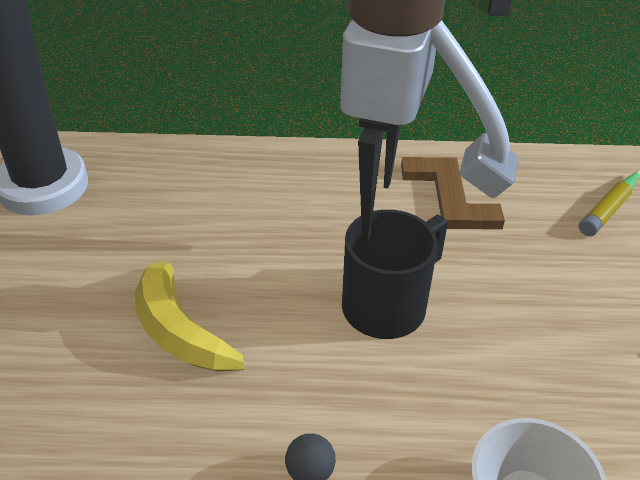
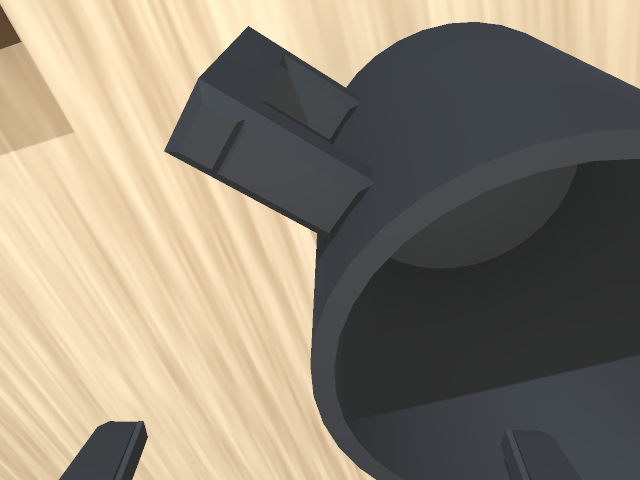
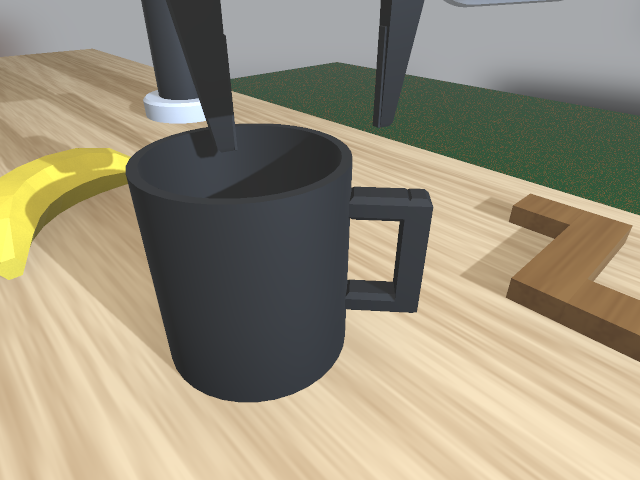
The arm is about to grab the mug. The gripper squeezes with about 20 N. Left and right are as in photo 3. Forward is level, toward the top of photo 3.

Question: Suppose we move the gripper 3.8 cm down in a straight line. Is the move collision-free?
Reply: Yes
